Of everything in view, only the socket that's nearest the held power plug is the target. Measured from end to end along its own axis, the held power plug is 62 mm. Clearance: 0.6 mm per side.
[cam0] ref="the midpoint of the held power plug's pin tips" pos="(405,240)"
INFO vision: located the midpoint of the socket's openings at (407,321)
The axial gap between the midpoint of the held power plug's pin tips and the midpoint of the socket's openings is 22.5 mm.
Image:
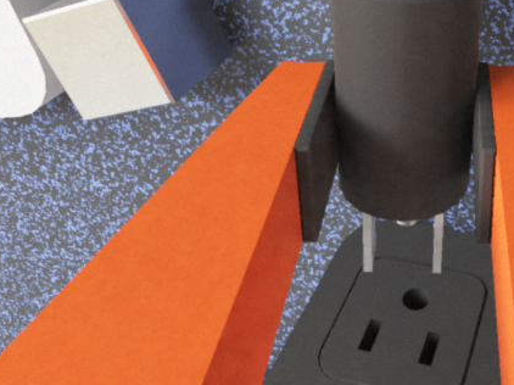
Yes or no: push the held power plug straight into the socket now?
No. Twist the held power plug 14 deg clockwise, as seen from its back end. Then guide it straight in.
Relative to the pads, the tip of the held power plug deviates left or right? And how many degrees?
Left, 1 deg
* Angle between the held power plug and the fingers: 87 deg
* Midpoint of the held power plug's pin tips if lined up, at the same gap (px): (405,240)
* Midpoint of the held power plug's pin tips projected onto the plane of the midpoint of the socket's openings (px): (407,320)
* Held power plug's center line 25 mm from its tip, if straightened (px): (401,136)
